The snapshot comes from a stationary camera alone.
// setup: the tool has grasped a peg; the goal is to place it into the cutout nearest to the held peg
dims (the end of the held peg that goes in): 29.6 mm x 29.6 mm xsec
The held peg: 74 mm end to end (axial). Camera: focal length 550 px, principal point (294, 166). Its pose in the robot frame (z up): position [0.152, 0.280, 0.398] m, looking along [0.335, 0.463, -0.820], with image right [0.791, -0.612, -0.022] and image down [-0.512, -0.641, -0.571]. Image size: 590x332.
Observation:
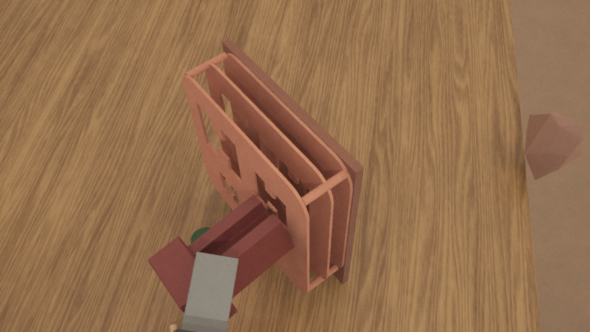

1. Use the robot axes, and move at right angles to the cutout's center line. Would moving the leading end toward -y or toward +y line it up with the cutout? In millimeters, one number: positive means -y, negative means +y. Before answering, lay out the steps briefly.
Move toward the bottom of the picture ≈ -11.4 mm, along [0.00, -0.89, -0.45]
Move away from the viewer ≈ -6.2 mm, along [0.00, 0.45, -0.89]
y: -11.4 × -0.89 + -6.2 × 0.45 = 7.4 mm
Answer: -7.4
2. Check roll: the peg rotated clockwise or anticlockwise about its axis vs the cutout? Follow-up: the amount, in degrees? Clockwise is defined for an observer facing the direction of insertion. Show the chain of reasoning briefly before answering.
Across its leading end, its midline runs from (261, 207) to (288, 234)
Matched to the cutout, that would run from (260, 204) to (289, 236)
So it's rolled about 11° anticlockwise
Answer: 11 degrees anticlockwise
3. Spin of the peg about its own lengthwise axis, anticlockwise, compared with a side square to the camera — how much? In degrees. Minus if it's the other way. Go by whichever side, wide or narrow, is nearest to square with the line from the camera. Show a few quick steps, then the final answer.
Across its leading end, its midline runs from (261, 207) to (288, 234)
Square to the camera, that would run from (259, 202) to (289, 239)
So it's rolled about 36° anticlockwise
Answer: 36
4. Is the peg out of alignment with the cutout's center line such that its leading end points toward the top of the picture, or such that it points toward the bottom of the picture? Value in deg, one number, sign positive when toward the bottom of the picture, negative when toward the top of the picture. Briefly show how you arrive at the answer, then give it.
Leading end at (274, 220)
50 mm back along its center line: (210, 272)
If it were straight, that would be at (206, 266)
The difference has a component of 7.2 px toward the bottom of the picture
At about 1.68 px/mm, that's 7.2 / 1.68 = 4.3 mm
Its tail end leans asin(4.3 / 50) = 5° that way, so its leading end points toward the top of the picture
Answer: -5
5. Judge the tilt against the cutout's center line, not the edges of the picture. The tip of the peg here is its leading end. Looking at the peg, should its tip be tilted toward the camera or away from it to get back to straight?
away
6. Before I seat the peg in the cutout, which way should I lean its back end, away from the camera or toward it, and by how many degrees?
Toward the camera, by 7 degrees.
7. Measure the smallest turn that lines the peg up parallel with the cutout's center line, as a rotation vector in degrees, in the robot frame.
[0, 9, -1]
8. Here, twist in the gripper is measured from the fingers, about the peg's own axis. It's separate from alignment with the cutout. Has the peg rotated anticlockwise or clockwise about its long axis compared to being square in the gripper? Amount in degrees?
31 degrees anticlockwise
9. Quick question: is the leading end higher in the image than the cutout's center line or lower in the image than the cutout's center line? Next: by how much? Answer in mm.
11.4 mm lower
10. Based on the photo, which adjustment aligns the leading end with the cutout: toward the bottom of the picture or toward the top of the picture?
up
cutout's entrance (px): (269, 201)
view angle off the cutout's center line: 75 degrees
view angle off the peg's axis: 83 degrees
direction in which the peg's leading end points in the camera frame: [0.77, -0.61, 0.22]
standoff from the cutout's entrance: 2.7 mm
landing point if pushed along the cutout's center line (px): (277, 218)
